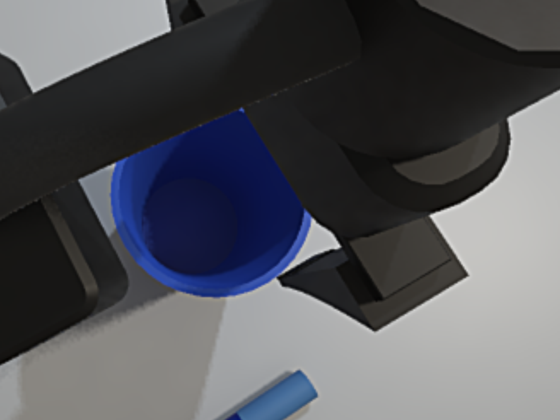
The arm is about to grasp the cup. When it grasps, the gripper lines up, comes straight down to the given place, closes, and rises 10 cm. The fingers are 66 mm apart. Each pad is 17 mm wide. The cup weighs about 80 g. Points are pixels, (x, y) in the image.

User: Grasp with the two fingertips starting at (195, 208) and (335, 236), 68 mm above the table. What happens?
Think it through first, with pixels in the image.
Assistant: Way in: clear.
The fingers overlap it by 32 mm from their tips.
Width at the pads: 5 mm
Once gripped, the pads press on it about 10° from head-on.
Weight: about 80 g
Center of mass: (198, 213), 39 mm horizontally from the middle of where it's gripped
The pads can hold that.
Answer: It's held firmly, and lifts cleanly.
